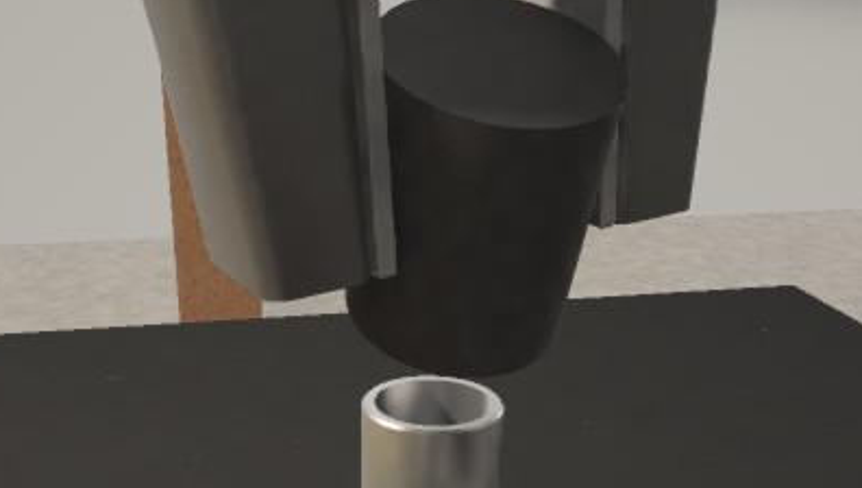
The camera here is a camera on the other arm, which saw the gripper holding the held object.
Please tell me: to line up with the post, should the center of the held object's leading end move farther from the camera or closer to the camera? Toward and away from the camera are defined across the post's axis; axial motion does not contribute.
farther

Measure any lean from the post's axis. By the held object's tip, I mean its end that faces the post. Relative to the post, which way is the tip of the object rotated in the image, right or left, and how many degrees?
Left, 6.8 degrees

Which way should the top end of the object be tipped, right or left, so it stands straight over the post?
It should be tipped left.

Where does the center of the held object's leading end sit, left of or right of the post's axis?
right

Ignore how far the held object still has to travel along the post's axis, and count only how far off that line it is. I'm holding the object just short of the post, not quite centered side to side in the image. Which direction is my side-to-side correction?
Leftward.

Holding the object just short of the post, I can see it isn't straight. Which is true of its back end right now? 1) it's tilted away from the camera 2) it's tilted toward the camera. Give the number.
2
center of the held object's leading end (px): [452, 305]
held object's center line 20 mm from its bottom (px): [490, 110]
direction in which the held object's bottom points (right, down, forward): [-0.15, 0.65, 0.74]
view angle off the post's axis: 66.8°
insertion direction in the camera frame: [-0.04, 0.88, 0.47]
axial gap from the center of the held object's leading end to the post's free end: 10.7 mm
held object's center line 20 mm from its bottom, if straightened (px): [461, 77]
